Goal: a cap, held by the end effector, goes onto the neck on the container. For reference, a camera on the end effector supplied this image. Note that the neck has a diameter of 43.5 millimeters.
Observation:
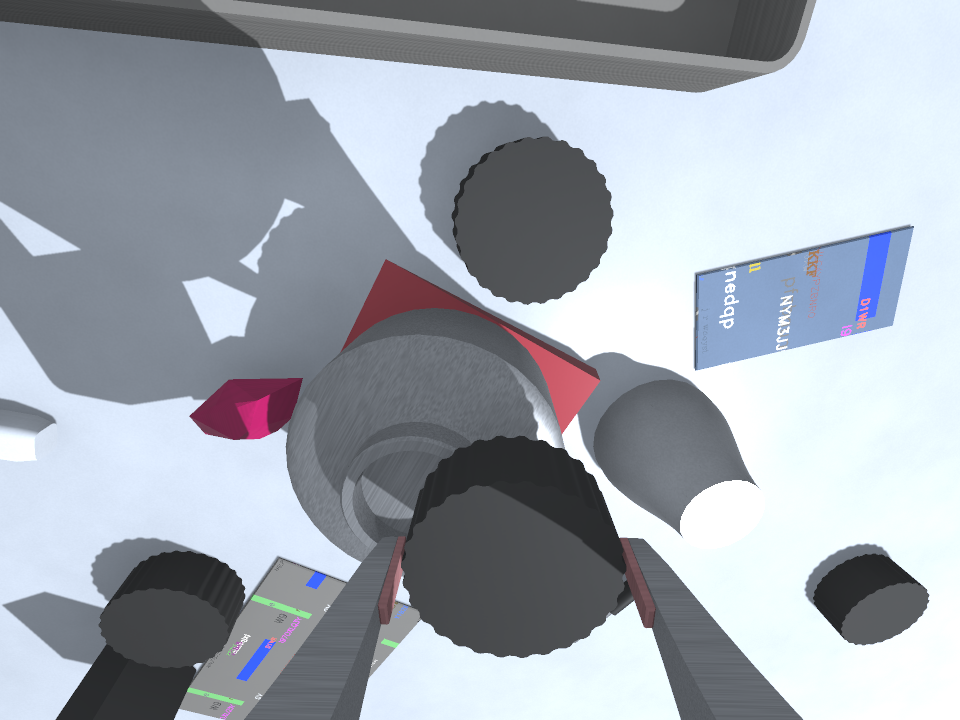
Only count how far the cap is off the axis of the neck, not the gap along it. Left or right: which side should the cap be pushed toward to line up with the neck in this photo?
left
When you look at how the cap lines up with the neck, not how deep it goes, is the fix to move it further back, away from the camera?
Yes
